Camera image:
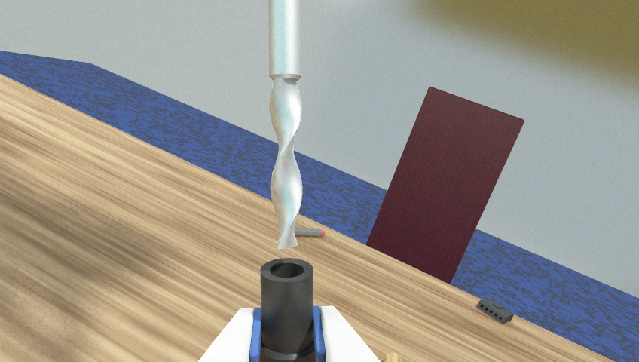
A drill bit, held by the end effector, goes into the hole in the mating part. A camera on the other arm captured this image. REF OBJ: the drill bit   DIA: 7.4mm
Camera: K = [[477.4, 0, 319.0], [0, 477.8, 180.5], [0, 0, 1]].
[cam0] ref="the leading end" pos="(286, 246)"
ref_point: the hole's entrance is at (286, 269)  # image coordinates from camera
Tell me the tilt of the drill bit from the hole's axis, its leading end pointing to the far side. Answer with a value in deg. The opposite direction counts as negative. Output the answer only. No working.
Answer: -13
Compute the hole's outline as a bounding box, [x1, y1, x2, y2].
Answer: [270, 262, 303, 277]
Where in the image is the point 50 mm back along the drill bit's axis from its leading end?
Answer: (285, 23)
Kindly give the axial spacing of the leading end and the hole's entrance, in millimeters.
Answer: 5.7 mm
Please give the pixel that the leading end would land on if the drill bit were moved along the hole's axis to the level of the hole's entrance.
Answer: (287, 269)
